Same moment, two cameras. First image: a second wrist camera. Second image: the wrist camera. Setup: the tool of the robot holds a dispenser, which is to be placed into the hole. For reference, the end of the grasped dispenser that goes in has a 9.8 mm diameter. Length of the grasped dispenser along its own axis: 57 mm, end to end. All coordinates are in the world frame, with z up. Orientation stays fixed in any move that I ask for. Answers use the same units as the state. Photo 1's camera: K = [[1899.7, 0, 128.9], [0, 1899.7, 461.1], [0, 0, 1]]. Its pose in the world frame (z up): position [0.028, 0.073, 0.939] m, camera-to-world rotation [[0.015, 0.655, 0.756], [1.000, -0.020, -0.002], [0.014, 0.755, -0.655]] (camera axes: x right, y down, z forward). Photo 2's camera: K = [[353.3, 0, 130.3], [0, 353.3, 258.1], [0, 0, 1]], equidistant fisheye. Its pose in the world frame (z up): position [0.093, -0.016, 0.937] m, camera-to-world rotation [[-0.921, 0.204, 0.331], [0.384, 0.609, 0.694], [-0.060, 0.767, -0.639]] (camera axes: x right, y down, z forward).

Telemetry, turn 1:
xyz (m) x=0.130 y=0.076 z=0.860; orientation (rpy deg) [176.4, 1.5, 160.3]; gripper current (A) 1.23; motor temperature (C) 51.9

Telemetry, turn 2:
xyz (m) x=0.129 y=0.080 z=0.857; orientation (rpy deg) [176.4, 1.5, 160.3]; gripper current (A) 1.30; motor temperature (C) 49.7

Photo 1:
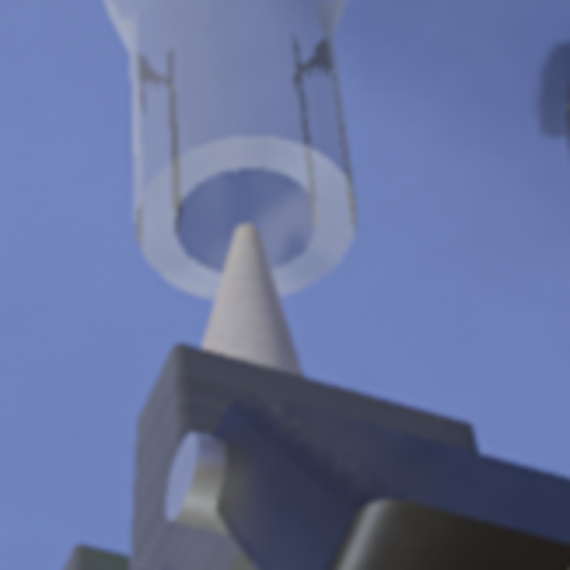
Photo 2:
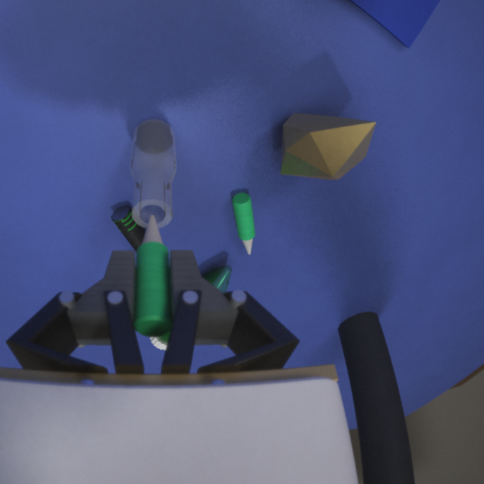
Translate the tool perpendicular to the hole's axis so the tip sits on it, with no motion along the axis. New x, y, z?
x=0.129 y=0.080 z=0.857

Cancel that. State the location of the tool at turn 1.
x=0.130 y=0.076 z=0.860

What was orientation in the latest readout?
[176.4, 1.5, 160.3]
